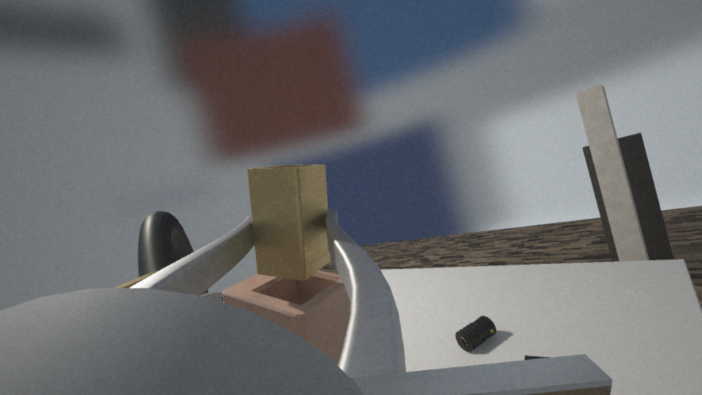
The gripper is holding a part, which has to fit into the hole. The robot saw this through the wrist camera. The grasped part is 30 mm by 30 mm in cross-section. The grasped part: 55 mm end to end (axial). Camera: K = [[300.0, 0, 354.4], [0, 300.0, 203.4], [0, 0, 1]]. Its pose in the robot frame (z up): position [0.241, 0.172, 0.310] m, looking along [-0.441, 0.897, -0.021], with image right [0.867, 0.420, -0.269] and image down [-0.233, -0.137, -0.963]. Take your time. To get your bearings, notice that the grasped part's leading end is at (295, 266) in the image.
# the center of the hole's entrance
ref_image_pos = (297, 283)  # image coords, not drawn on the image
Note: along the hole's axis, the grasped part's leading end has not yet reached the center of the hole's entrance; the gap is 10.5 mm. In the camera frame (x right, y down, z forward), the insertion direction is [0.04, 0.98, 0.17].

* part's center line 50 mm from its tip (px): (288, 175)
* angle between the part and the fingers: 94.2 degrees
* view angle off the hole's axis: 66.2 degrees
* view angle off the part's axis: 69.1 degrees
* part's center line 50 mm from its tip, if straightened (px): (288, 175)

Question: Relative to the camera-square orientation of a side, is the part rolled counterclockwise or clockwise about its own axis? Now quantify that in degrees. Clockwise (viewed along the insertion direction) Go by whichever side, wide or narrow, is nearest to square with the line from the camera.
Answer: clockwise, 34.0 degrees

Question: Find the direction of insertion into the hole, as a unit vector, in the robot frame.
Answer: [-0.27, 0.04, -0.96]

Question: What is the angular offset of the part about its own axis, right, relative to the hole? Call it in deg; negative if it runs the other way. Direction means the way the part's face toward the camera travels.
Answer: 9.1

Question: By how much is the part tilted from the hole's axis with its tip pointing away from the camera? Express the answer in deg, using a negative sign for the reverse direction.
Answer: 0.2

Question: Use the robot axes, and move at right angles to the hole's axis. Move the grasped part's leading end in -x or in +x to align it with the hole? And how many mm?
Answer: 0.0 mm

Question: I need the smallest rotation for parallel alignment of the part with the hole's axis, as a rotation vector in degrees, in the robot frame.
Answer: [0, 0, 0]

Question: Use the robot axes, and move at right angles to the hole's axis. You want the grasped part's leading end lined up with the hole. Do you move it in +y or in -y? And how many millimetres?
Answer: +y, 0.8 mm

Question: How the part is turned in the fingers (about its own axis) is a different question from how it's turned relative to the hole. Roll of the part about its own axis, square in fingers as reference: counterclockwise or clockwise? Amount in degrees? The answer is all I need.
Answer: clockwise, 23.9 degrees

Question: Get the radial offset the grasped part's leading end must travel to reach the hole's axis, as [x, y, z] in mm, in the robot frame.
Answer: [0.0, 0.8, 0.0]
